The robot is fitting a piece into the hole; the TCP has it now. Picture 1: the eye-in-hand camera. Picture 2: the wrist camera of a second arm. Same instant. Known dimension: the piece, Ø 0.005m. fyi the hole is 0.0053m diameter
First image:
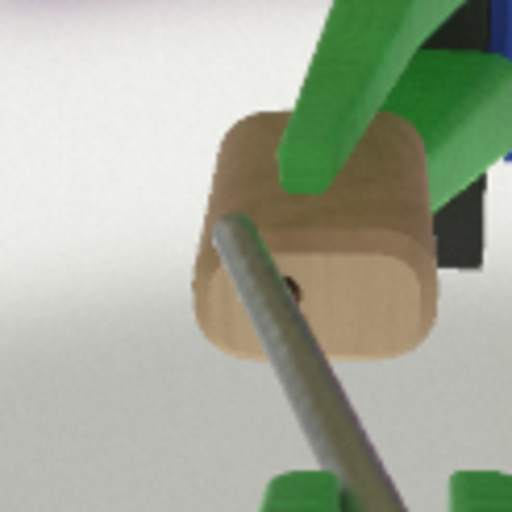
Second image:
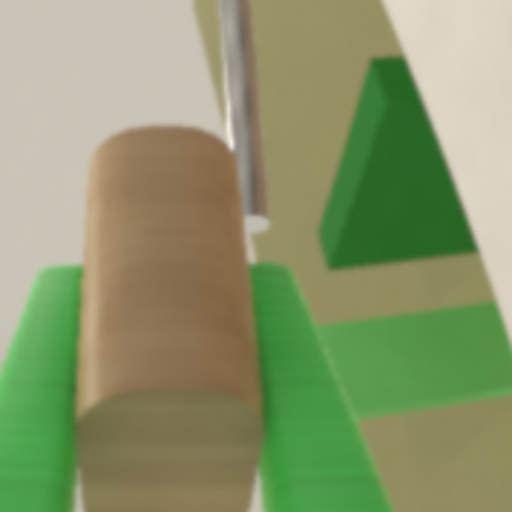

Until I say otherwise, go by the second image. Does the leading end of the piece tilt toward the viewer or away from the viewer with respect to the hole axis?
away
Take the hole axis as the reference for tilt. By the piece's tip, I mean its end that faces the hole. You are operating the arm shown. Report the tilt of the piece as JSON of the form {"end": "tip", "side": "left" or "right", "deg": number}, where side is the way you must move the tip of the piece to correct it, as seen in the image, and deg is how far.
{"end": "tip", "side": "right", "deg": 1.9}
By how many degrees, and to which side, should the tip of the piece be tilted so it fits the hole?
1.9° to the right
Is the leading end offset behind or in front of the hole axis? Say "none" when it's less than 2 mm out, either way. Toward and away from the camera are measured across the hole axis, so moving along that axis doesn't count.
behind
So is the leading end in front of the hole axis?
no
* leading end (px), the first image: (233, 233)
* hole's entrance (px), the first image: (279, 294)
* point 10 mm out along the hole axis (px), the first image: (275, 338)
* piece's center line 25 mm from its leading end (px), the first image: (289, 342)
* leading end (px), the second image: (250, 224)
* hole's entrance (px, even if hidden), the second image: (174, 227)
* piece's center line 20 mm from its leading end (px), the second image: (242, 102)
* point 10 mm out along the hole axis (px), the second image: (171, 174)
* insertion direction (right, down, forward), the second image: [-0.06, 0.69, -0.72]
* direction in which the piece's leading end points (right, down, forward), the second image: [-0.04, 0.87, -0.50]
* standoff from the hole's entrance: 4.7 mm
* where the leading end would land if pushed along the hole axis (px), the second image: (253, 250)
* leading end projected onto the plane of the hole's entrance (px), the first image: (236, 214)
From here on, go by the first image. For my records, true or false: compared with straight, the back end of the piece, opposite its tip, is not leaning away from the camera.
True
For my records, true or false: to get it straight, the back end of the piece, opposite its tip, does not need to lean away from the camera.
False
